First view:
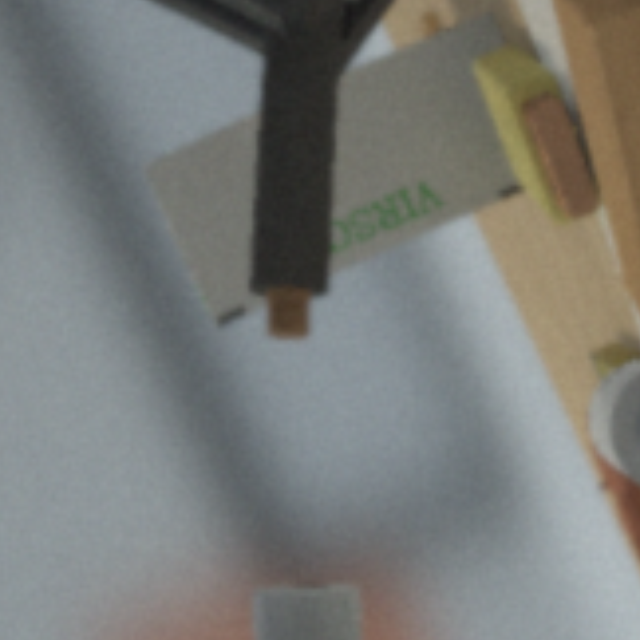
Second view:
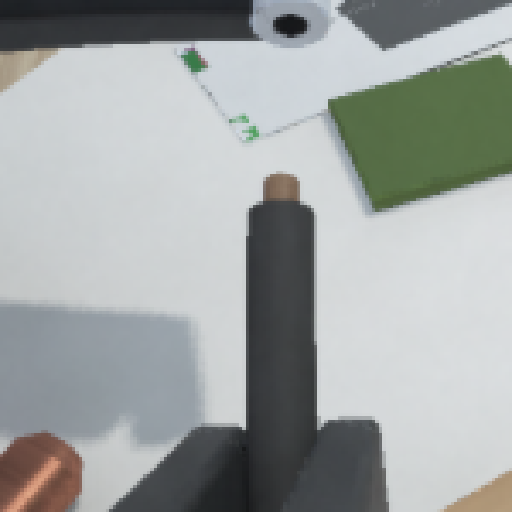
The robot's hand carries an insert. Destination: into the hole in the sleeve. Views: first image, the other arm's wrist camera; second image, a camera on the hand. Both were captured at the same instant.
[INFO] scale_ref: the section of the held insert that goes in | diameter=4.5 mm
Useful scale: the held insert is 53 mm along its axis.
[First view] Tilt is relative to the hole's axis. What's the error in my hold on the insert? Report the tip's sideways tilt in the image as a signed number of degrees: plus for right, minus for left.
-2°

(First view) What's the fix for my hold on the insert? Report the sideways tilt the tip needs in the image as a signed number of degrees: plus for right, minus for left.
2°

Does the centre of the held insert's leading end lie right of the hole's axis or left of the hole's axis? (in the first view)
left

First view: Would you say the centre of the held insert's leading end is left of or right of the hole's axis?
left

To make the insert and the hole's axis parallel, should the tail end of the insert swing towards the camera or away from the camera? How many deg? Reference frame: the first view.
0 degrees
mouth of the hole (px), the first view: [306, 588]
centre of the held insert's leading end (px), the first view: [287, 336]
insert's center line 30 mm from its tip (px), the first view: [301, 60]
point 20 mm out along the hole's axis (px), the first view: [300, 389]
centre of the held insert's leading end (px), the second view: [281, 181]
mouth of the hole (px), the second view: [290, 25]
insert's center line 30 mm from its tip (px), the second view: [281, 418]
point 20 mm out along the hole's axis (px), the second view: [284, 149]
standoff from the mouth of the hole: 25.5 mm
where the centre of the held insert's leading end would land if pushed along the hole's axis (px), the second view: [289, 19]
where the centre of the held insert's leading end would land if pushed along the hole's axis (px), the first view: [293, 588]

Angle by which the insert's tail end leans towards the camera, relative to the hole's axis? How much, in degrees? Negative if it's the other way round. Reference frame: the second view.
-2
